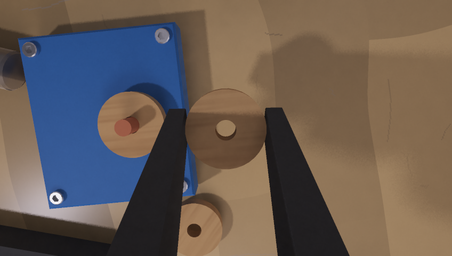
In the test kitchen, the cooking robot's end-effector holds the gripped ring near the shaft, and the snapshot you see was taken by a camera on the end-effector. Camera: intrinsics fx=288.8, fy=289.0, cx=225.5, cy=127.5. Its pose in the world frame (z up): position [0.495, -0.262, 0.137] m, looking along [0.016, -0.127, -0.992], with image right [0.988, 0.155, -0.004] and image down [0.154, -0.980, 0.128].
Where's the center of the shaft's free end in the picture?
(122, 128)
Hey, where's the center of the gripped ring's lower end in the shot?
(225, 126)
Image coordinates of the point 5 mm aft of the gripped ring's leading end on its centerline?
(225, 129)
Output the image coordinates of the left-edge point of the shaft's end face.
(114, 128)
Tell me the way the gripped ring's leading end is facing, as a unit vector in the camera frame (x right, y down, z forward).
[0.00, -0.19, 0.98]
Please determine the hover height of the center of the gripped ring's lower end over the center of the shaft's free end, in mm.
5.4 mm
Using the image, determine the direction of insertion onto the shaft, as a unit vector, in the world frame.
[0.00, 0.00, -1.00]
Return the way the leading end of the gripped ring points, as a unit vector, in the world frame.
[-0.02, 0.06, -1.00]
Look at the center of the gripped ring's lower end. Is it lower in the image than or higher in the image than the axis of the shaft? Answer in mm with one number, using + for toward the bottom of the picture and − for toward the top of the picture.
-1.2
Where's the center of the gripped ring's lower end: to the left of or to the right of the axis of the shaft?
Right
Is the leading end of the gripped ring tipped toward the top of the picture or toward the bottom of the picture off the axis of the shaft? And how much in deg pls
Up, 3°
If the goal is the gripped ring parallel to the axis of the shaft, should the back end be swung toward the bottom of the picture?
No
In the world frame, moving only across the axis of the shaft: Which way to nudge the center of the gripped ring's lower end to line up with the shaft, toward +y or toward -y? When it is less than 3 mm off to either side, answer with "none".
-y
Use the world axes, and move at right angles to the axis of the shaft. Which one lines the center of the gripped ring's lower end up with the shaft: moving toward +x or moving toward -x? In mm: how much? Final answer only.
-x, 37.8 mm
